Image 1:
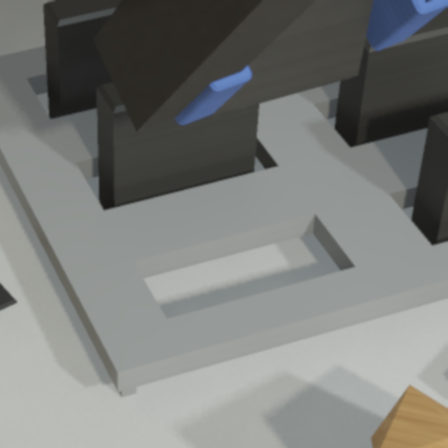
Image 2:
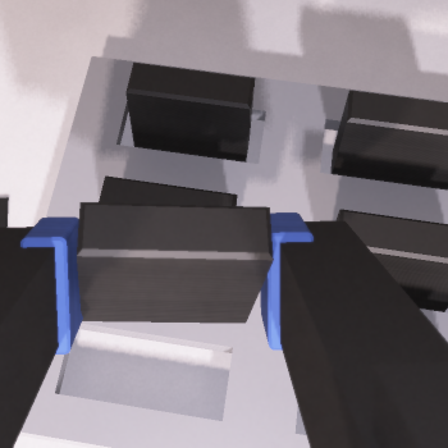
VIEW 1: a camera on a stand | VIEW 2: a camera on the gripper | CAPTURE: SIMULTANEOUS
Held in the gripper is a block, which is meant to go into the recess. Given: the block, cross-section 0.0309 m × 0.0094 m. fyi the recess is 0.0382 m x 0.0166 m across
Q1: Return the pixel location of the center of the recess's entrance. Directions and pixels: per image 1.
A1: (243, 264)
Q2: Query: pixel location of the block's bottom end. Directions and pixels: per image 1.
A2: (270, 86)
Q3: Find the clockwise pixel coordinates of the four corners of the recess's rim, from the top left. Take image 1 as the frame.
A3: (133, 261), (315, 213), (355, 266), (166, 318)
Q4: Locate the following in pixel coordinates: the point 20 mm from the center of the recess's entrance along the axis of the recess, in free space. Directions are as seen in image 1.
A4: (250, 181)
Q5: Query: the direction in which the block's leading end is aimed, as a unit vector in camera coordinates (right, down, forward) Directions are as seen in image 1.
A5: [-0.04, 0.77, 0.64]
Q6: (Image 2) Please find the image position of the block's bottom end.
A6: (164, 300)
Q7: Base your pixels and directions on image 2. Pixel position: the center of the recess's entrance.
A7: (145, 370)
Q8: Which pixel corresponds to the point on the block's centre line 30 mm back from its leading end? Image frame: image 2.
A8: (175, 234)
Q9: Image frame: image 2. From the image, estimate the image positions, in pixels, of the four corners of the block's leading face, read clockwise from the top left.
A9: (88, 279), (238, 282), (240, 320), (86, 318)
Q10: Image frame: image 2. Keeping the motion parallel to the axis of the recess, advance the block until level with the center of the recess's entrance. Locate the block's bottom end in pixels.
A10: (171, 351)
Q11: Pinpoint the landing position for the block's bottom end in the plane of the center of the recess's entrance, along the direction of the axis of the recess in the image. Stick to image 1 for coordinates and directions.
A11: (257, 241)
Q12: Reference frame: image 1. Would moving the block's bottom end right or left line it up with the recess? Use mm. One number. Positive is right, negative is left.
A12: -2.2
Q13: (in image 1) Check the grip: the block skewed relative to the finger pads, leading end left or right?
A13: left
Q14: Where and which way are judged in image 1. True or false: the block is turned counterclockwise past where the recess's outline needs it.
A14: True
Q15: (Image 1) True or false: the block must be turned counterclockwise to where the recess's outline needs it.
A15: False
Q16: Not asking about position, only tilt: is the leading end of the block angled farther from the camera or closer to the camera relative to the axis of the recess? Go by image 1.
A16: closer
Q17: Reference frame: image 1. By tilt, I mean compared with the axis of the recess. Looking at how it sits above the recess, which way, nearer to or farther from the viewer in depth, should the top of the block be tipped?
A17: Toward the viewer
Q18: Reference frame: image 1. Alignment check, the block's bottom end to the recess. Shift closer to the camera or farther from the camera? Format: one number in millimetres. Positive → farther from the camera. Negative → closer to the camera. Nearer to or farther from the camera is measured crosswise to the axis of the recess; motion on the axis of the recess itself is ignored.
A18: -6.9
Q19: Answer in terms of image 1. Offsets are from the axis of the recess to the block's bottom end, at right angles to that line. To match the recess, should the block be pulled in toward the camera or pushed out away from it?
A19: Pulled in
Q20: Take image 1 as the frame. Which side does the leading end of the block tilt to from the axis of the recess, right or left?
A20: left
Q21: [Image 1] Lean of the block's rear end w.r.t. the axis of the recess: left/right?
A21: right
